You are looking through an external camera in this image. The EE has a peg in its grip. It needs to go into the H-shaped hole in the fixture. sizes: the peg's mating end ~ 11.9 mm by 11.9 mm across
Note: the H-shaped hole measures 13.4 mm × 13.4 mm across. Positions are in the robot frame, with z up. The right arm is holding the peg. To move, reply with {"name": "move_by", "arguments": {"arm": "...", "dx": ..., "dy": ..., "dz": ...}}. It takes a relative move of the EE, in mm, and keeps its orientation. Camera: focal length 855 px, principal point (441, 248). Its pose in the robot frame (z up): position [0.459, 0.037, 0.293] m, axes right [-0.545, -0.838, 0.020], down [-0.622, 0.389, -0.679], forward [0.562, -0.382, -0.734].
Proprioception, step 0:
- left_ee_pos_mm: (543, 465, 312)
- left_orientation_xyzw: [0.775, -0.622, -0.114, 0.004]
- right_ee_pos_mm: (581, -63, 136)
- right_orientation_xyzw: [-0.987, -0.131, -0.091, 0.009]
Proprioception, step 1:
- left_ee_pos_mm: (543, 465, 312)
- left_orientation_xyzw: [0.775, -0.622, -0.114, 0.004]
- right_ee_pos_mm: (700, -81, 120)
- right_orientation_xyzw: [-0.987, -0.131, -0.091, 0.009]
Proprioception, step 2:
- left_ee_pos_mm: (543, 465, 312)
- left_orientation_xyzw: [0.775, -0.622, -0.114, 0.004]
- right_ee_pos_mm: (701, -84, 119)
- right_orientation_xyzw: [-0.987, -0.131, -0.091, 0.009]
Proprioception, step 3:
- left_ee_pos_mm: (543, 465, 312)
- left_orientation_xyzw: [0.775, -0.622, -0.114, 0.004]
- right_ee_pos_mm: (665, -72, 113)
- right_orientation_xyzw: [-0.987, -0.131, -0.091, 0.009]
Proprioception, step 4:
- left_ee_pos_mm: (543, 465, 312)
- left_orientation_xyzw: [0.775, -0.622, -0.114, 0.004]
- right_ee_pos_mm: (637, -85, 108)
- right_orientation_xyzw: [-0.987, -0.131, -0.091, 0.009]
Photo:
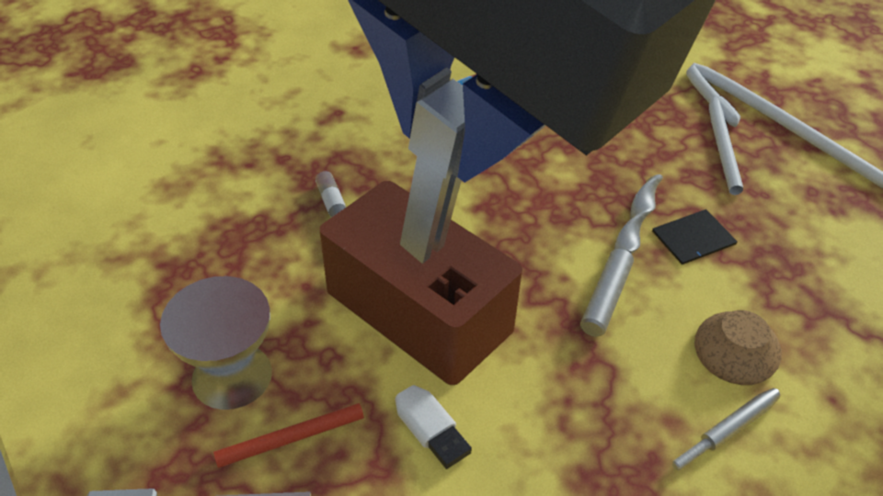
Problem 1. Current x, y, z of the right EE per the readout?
(637, -85, 108)

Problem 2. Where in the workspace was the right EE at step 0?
(581, -63, 136)

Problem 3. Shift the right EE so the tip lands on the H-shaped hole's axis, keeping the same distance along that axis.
{"name": "move_by", "arguments": {"arm": "right", "dx": -12, "dy": -7, "dz": 0}}

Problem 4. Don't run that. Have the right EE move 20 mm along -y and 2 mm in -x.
{"name": "move_by", "arguments": {"arm": "right", "dx": -2, "dy": -20, "dz": 0}}

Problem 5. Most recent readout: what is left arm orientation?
[0.775, -0.622, -0.114, 0.004]
